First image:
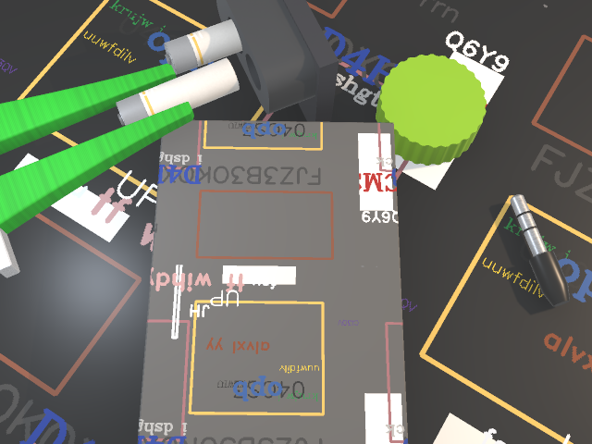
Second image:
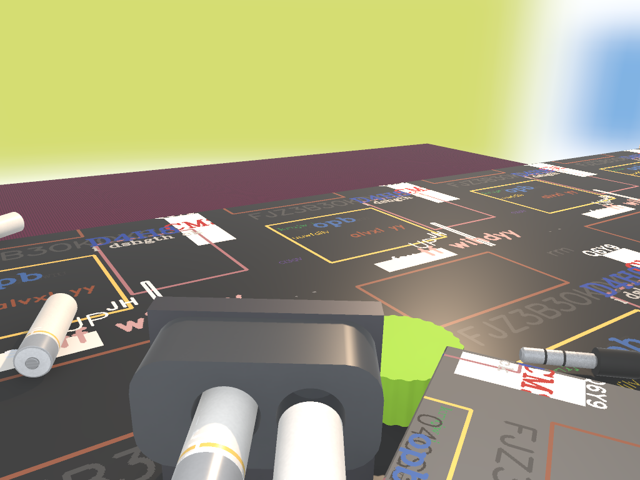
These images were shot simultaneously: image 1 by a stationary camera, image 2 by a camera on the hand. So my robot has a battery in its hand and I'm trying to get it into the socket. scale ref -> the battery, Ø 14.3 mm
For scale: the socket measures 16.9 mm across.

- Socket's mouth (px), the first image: x=253, y=72
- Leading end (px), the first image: x=233, y=73
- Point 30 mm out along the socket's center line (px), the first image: x=188, y=96
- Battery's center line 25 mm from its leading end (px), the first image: x=178, y=95
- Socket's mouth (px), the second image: x=310, y=418
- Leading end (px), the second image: x=310, y=426
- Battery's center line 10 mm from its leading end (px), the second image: x=309, y=460
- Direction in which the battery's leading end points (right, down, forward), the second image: [0.00, -0.37, 0.93]
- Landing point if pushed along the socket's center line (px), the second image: x=311, y=401
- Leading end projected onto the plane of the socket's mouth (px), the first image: x=252, y=66
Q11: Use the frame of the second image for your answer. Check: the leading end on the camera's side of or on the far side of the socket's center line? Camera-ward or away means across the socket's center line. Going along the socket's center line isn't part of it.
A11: Camera's side
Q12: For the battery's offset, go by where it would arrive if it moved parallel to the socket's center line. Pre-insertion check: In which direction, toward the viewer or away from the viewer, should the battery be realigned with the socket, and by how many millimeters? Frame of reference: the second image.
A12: Away from the viewer, 5 mm
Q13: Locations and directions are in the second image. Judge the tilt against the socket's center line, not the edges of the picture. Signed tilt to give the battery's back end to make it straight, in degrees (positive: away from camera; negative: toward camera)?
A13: -2°
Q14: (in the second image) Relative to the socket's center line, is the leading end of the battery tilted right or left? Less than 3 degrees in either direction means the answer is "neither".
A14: neither
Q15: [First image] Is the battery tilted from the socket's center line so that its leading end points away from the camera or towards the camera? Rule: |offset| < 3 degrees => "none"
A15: none
